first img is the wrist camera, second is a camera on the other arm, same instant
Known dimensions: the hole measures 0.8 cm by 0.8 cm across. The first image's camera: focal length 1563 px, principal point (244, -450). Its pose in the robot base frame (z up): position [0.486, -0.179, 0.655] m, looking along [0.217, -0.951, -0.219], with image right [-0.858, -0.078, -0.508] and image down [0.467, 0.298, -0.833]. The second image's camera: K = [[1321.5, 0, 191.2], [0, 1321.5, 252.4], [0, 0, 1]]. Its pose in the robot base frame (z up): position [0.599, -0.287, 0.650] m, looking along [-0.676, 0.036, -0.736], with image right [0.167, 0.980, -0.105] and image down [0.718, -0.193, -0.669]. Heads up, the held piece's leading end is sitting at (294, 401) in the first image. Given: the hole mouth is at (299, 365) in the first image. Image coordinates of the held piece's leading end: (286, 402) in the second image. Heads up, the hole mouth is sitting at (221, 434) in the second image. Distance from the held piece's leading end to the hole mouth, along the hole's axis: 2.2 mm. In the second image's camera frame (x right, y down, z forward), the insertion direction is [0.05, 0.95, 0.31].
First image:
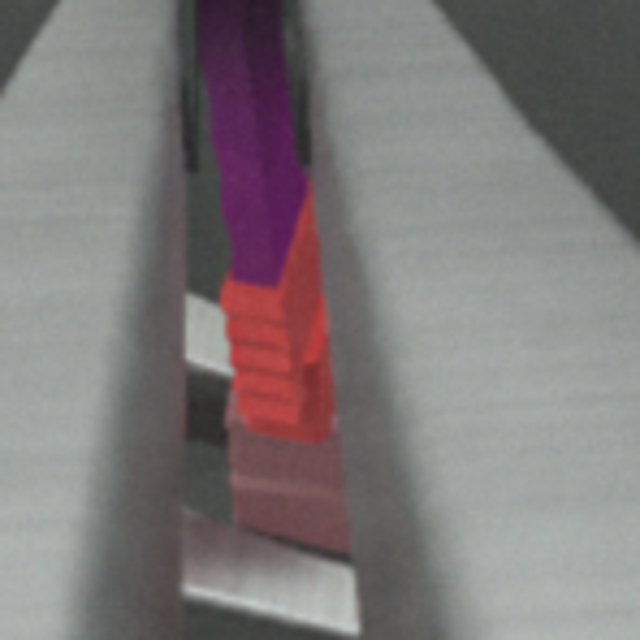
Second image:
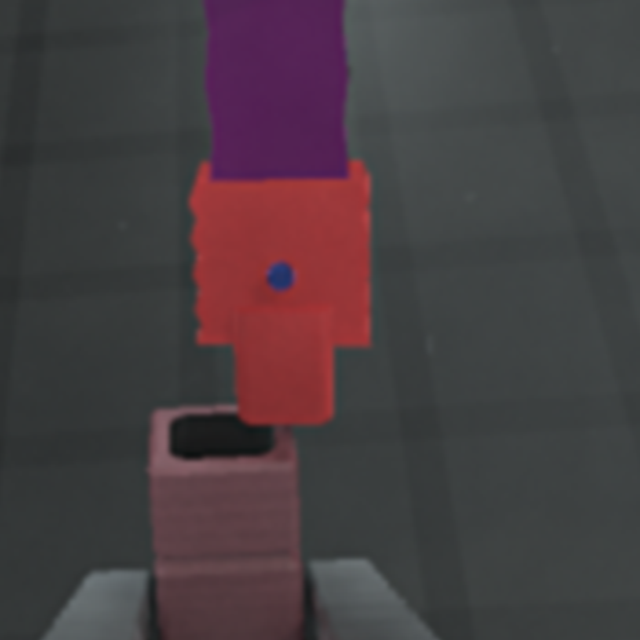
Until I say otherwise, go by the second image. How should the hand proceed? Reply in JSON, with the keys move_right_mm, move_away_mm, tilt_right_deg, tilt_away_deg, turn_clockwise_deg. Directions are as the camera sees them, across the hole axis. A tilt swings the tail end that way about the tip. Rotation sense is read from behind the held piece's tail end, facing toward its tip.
{"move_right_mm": -5.0, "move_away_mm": -0.4, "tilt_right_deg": 0, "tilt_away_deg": 4, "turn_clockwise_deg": -7}
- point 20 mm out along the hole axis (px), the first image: (293, 187)
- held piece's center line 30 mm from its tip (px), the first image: (255, 113)
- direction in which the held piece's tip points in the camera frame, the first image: [0.11, 0.91, 0.40]
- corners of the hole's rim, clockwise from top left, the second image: (169, 414), (271, 409), (277, 456), (167, 461)
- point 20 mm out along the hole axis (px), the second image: (208, 178)
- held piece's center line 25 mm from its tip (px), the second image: (277, 77)
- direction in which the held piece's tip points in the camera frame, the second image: [0.05, 0.93, 0.37]
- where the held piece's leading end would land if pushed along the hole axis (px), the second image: (287, 429)
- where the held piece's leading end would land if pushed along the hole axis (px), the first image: (295, 420)
